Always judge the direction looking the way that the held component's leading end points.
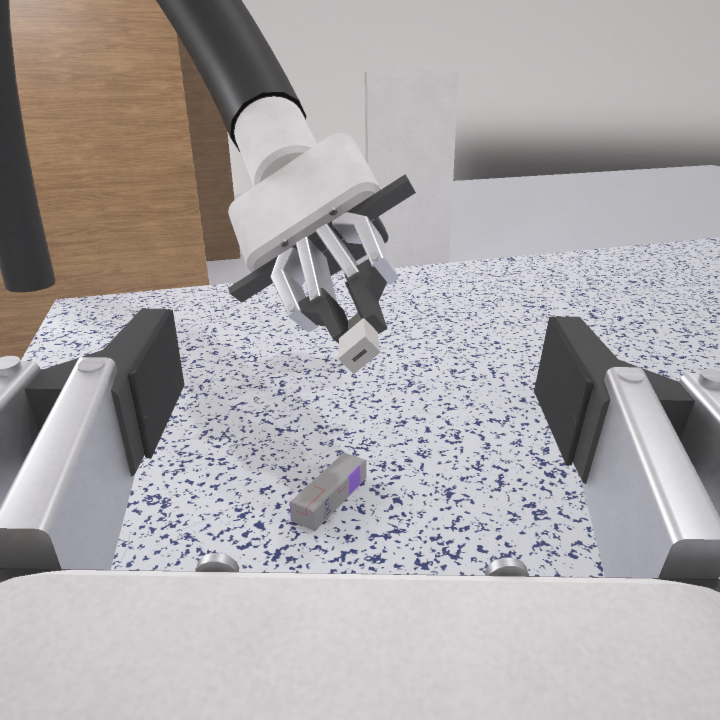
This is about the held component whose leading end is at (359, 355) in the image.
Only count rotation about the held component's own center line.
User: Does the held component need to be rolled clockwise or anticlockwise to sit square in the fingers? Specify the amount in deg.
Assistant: anticlockwise, 10 degrees
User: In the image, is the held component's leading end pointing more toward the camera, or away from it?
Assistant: toward
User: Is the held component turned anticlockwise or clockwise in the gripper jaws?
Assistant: clockwise
